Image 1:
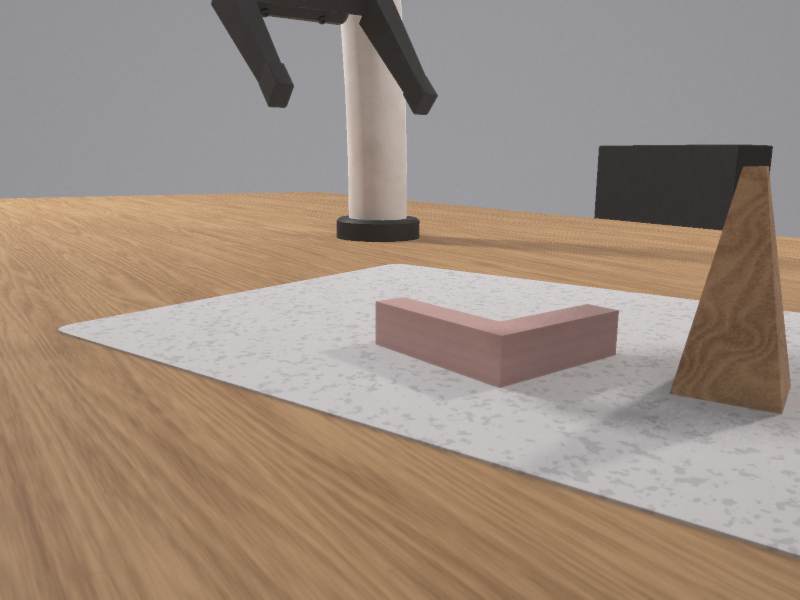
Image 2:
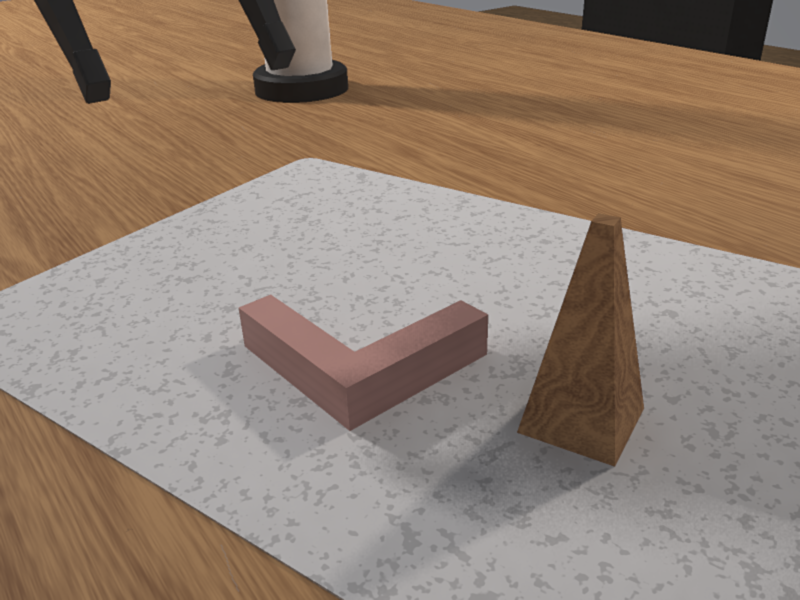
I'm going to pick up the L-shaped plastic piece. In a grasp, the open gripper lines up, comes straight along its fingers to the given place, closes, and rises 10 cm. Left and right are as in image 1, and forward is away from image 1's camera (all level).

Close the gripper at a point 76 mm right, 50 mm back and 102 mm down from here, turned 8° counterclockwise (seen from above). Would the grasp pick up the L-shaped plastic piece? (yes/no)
no
